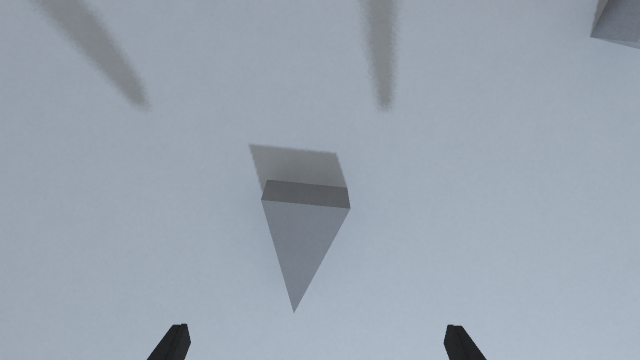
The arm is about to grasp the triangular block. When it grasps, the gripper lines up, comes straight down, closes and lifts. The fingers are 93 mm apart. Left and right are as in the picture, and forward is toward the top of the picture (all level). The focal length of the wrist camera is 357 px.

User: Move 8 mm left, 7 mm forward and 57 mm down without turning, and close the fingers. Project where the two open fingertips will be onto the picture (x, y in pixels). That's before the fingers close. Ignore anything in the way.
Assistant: [207, 229] and [394, 230]

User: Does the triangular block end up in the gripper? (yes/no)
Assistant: yes
